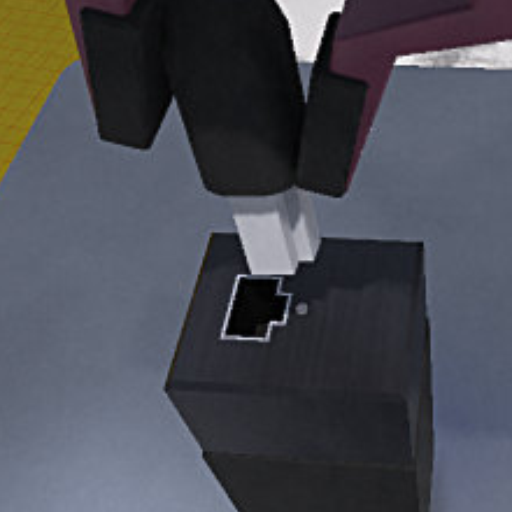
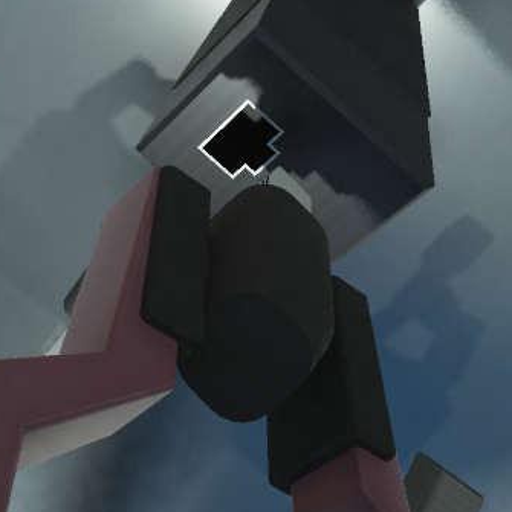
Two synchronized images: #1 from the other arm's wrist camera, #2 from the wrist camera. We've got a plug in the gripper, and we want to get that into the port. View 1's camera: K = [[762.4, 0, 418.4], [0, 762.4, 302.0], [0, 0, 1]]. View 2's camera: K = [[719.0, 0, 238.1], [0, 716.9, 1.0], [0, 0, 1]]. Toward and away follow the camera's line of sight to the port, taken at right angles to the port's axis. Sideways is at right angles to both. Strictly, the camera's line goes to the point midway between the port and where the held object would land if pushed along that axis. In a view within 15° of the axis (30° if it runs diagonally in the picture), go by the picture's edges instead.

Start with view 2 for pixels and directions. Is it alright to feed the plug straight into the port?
No. Swing the plug's rear end 15 deg away from the camera, pivoting on its tip. Twist it 2 deg counterclockwise, as seen from its rear end. Move the plug 7.4 mm left and 1.5 mm towards the camera. Then push it straight in.
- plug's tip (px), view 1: (283, 252)
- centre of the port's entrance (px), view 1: (252, 306)
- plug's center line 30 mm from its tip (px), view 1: (234, 67)
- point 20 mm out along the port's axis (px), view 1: (223, 230)
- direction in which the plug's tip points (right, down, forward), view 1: [0.10, 0.76, 0.65]
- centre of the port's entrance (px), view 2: (240, 139)
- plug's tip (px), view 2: (267, 206)
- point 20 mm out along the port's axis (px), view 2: (212, 208)
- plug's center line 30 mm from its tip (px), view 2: (251, 305)
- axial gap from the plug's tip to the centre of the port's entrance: 13.0 mm
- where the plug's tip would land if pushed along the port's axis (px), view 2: (279, 162)
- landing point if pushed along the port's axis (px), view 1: (296, 300)
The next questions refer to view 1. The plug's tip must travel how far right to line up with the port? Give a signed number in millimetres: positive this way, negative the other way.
-7.4
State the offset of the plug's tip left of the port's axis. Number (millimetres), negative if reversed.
-7.4
